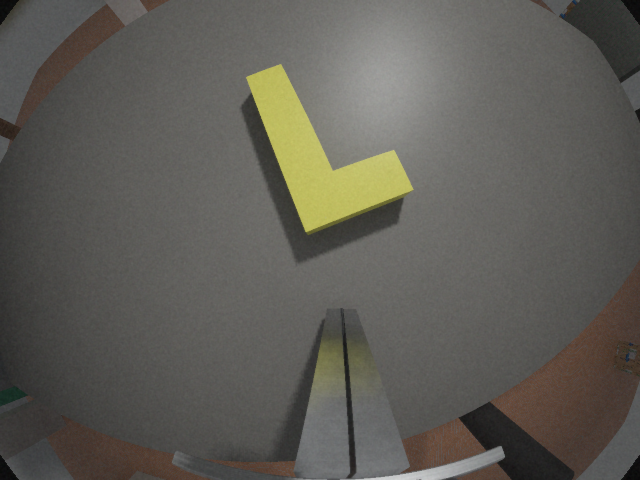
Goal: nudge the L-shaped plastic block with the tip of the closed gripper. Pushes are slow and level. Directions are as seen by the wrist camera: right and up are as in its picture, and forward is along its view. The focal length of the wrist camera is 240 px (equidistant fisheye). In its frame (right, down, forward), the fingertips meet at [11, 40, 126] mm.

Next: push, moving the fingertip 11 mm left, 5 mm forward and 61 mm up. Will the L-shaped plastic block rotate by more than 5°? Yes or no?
No

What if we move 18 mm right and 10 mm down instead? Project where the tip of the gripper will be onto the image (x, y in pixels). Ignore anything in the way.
[372, 330]
